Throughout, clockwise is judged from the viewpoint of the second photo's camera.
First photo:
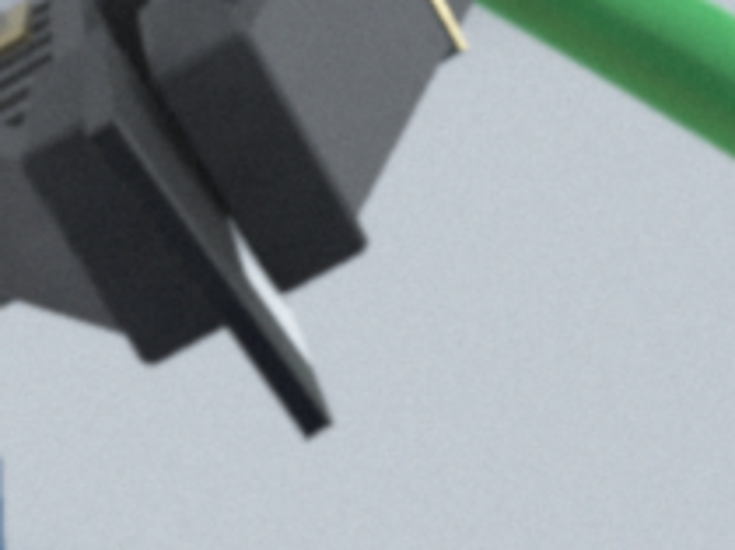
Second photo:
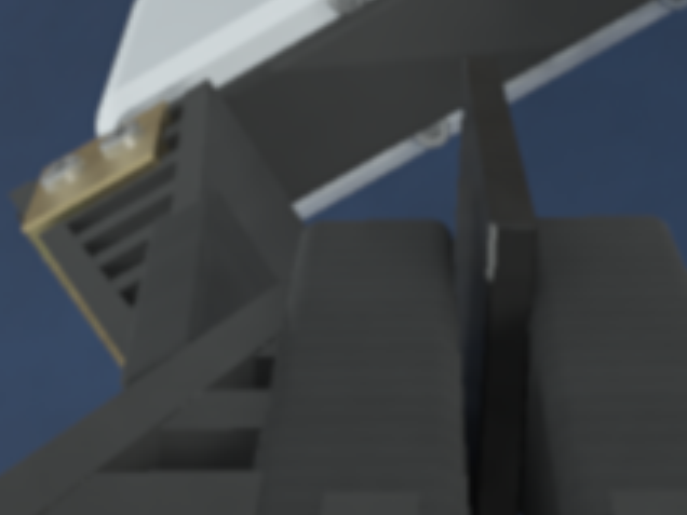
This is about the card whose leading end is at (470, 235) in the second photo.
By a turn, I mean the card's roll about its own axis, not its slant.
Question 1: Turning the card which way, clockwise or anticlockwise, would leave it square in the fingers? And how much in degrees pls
4° anticlockwise
